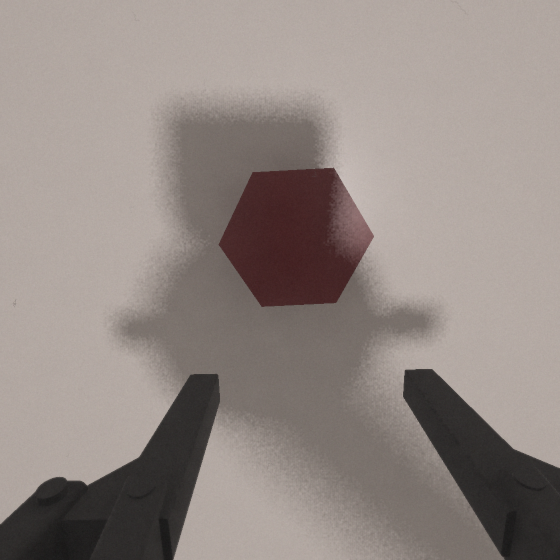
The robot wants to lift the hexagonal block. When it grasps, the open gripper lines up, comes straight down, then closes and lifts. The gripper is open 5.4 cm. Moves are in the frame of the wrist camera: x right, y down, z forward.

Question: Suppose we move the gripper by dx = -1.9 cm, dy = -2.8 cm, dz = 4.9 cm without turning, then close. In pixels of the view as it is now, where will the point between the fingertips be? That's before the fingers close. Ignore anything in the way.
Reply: [257, 286]

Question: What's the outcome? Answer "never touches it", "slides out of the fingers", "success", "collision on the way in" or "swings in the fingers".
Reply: collision on the way in
